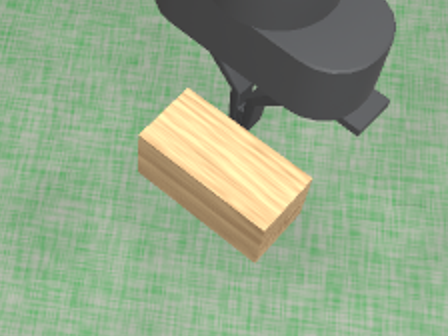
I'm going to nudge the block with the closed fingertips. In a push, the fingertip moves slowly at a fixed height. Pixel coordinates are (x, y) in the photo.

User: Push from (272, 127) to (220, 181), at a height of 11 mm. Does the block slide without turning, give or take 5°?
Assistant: Yes
